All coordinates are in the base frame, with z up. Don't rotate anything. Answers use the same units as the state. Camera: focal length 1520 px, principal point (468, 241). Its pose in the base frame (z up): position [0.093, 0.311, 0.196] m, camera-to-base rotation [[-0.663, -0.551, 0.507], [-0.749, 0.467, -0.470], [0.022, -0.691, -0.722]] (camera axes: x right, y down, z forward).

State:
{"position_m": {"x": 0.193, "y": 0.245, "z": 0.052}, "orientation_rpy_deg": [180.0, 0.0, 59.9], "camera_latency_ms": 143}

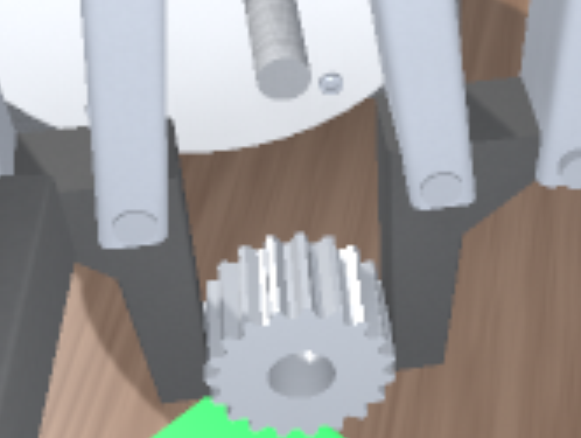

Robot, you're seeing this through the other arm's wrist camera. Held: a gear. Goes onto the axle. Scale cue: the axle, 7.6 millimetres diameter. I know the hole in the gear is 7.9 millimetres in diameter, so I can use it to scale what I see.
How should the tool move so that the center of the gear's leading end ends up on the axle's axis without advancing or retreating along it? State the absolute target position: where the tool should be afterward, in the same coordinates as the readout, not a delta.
{"x": 0.191, "y": 0.242, "z": 0.054}
